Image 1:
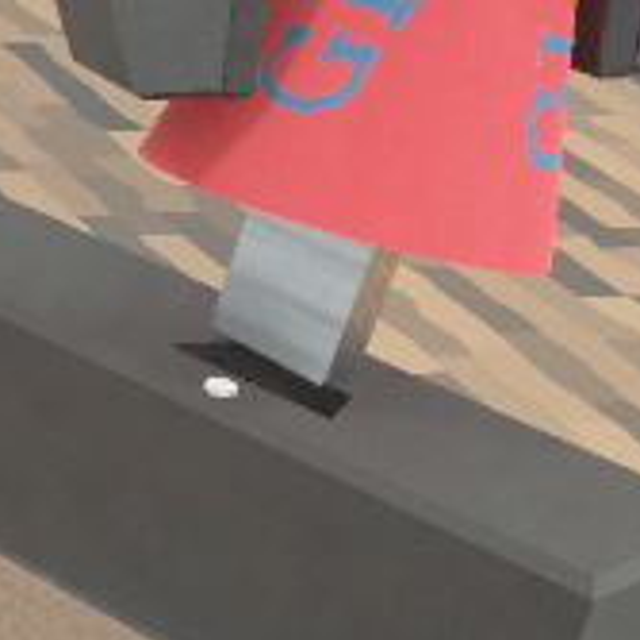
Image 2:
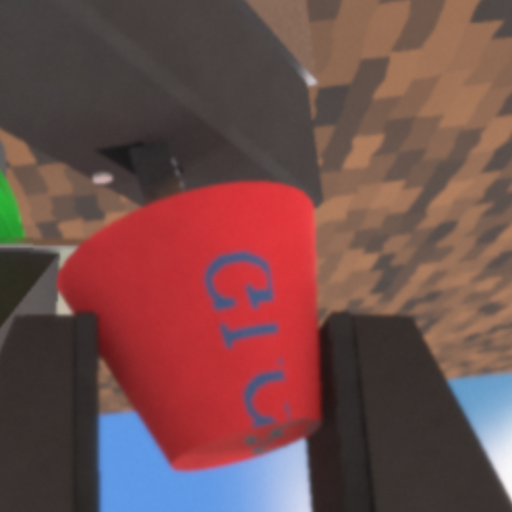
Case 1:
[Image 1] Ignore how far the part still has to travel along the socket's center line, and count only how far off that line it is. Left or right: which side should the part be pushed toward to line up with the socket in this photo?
left
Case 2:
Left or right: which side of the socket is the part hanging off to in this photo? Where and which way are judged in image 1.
right
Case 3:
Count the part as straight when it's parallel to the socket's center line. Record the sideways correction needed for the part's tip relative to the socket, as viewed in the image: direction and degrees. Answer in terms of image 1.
Right, 5.3°
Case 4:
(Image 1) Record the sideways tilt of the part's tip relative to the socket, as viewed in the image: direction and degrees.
Left, 5.3°
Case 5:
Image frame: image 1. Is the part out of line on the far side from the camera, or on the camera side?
On the far side from the camera, 1.2 mm.
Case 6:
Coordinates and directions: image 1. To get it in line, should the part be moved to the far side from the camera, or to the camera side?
To the camera side, 1.2 mm.
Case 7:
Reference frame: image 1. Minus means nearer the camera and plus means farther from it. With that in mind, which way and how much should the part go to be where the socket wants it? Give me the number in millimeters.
-1.2 mm
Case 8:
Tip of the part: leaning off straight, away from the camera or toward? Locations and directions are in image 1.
Toward
